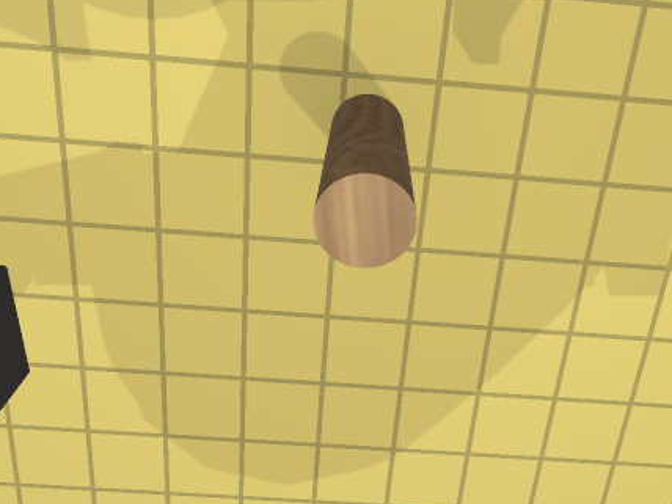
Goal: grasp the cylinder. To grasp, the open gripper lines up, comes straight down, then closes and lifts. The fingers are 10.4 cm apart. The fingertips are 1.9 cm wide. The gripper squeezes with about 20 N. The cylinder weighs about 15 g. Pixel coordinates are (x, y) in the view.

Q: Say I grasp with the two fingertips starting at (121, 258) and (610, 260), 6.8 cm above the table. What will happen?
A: The fingers miss it, and close on air.
